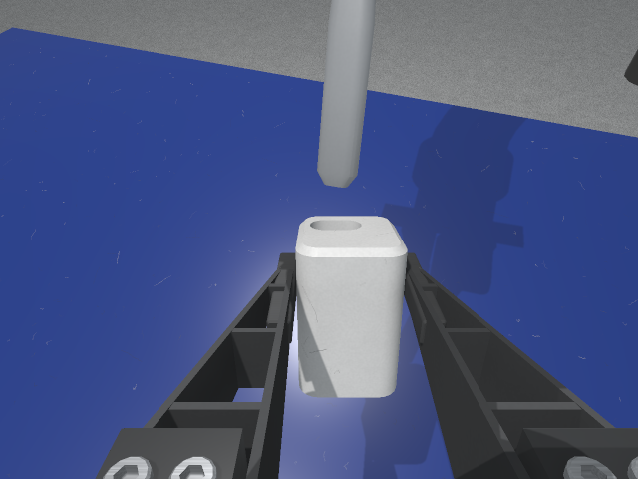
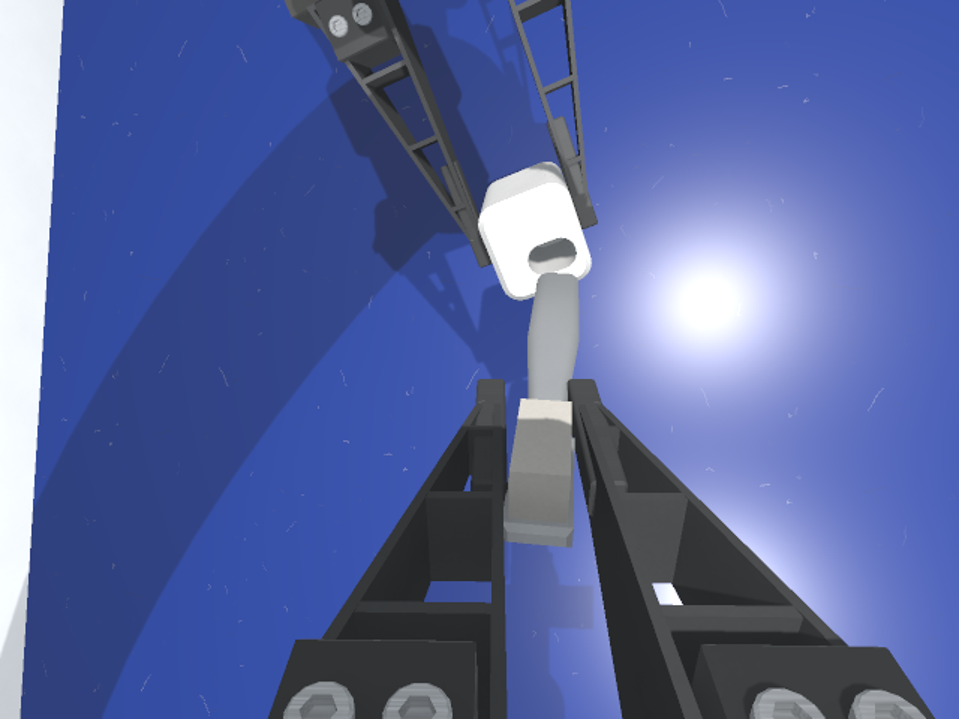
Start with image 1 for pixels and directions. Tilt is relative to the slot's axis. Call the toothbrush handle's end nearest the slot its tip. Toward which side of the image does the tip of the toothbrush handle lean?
Left
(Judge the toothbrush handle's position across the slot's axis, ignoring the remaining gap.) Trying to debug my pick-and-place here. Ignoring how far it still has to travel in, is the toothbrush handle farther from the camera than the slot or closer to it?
Farther
